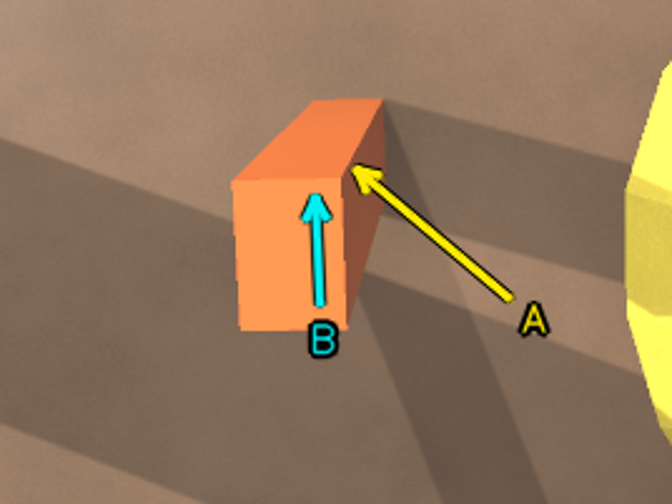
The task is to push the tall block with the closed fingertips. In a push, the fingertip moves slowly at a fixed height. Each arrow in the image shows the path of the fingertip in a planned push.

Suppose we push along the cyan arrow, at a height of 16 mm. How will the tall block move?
It slides, and turns clockwise by about 10° (seen from above).

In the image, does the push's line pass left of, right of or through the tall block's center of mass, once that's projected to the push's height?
Left of it

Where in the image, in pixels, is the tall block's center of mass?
[327, 190]

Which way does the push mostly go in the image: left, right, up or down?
up
